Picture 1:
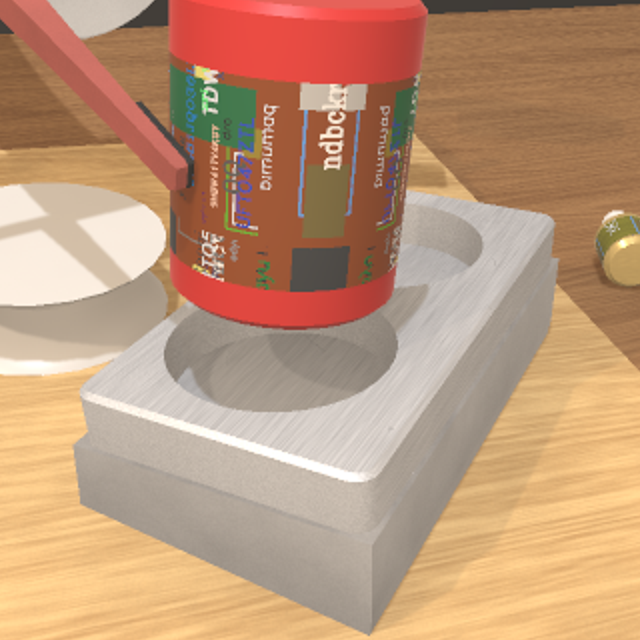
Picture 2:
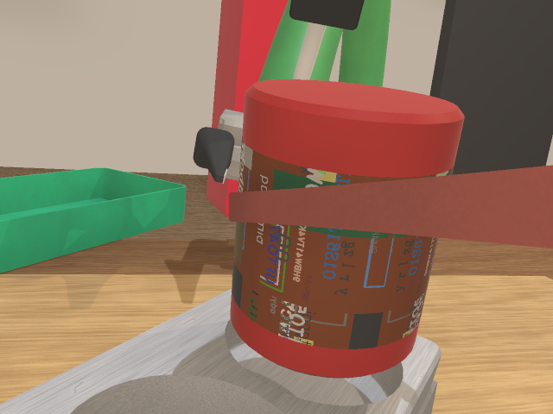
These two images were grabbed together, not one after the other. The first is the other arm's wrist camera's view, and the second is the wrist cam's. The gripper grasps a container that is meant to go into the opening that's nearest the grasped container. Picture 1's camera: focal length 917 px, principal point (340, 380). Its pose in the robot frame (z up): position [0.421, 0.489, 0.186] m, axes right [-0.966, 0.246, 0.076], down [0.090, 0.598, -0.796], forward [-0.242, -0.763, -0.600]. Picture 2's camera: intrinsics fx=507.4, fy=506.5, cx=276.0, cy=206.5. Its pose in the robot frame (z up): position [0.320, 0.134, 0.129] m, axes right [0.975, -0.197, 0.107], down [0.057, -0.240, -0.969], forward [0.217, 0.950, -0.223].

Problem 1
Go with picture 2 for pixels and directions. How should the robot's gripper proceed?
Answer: Tilt the container's rear end 5.2 degrees right and 5.5 degrees to the far side, pivoting on its leading end. Shift the container 8.5 mm to the far side. Then push it straight in.
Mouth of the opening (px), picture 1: (281, 343)
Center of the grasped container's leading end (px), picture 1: (282, 283)
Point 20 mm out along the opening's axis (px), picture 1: (277, 278)
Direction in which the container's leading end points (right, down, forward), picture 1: [-0.08, 0.87, 0.49]
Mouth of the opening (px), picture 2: (313, 345)
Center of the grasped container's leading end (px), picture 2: (321, 321)
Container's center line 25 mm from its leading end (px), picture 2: (331, 252)
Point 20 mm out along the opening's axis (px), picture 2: (326, 294)
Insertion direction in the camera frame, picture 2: [-0.20, 0.94, 0.27]
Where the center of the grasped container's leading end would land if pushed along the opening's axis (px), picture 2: (312, 358)
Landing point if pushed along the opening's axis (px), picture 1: (285, 327)
